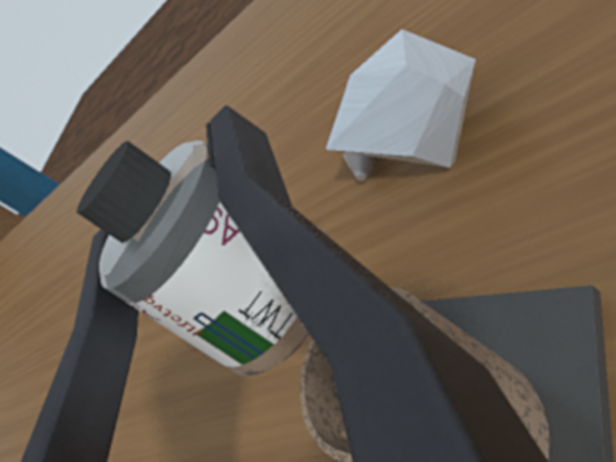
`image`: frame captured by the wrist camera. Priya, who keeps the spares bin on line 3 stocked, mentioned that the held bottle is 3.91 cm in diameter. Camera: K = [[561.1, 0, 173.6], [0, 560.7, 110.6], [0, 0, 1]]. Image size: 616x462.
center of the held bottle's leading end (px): (280, 299)

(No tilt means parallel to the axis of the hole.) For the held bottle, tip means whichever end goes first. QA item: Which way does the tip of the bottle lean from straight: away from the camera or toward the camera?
The tip leans 4° toward the camera.

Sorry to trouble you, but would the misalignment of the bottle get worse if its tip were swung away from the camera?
No
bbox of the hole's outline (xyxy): [304, 291, 431, 454]

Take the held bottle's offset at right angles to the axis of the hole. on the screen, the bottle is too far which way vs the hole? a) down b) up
b

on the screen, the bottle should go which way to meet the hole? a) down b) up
a
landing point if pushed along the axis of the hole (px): (372, 358)
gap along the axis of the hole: 3.18 cm
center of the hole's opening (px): (362, 366)
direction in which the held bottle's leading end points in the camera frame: [0.79, 0.59, 0.18]

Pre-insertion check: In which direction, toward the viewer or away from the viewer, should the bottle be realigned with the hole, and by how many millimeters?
Away from the viewer, 1.9 mm
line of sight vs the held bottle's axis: 60°
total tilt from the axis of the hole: 5°
